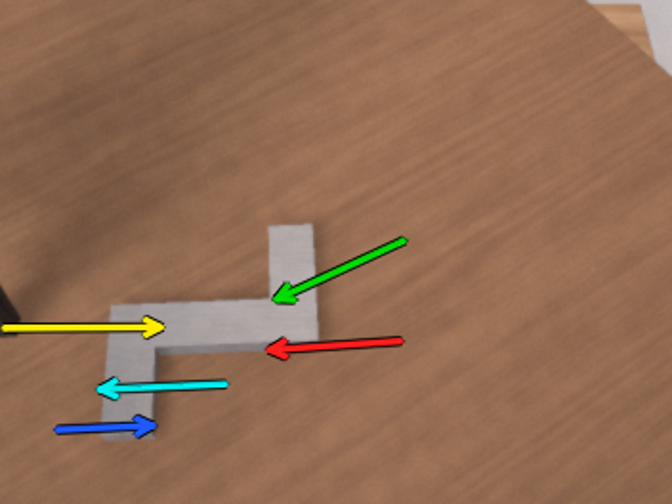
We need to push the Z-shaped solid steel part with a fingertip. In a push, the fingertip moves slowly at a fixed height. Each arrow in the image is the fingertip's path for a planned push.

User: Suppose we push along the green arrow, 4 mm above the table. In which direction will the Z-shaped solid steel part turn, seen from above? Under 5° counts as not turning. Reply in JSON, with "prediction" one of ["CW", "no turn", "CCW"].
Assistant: {"prediction": "no turn"}
